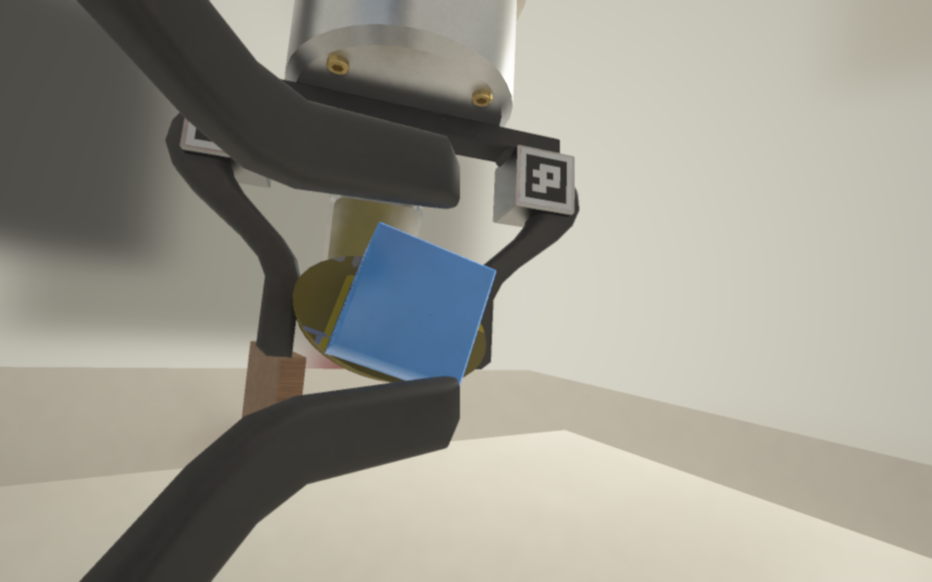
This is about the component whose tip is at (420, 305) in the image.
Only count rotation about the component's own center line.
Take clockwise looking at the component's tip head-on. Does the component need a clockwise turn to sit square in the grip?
No

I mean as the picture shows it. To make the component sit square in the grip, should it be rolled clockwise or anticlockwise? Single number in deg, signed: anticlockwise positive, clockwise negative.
+15
